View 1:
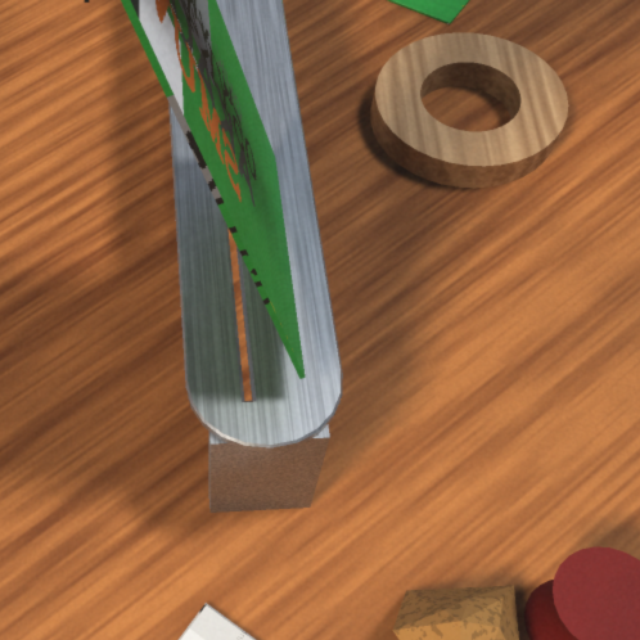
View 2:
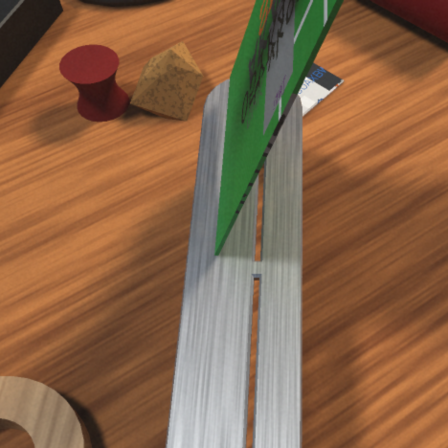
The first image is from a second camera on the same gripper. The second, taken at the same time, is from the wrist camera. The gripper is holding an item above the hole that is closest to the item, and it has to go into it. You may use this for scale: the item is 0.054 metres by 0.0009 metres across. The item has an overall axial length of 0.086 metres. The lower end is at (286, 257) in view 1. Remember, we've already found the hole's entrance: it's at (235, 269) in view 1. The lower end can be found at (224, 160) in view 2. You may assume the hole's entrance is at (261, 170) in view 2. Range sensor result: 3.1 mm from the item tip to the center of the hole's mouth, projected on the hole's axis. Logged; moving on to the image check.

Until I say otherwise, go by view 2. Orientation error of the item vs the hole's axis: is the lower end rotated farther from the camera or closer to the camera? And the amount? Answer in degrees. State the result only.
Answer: Farther, 9°

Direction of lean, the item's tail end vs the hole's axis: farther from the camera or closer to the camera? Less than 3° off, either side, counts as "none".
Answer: Closer

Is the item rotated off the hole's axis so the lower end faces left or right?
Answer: Left

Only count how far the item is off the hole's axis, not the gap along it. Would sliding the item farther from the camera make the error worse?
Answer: Yes

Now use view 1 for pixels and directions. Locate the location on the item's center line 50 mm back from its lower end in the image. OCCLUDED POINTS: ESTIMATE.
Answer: (189, 23)

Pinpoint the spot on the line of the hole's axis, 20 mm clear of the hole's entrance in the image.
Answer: (239, 196)

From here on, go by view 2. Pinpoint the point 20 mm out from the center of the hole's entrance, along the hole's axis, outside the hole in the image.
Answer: (256, 112)

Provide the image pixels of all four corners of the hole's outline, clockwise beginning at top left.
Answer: (262, 98), (266, 98), (260, 256), (254, 256)

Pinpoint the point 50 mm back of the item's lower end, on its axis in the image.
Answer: (283, 10)

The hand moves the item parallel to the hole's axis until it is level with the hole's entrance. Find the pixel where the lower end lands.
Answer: (225, 169)

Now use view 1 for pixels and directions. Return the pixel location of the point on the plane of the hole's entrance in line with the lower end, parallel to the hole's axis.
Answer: (285, 268)

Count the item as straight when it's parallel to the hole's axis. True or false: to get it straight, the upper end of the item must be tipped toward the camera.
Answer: True

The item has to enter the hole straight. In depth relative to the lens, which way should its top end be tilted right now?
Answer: Toward the lens
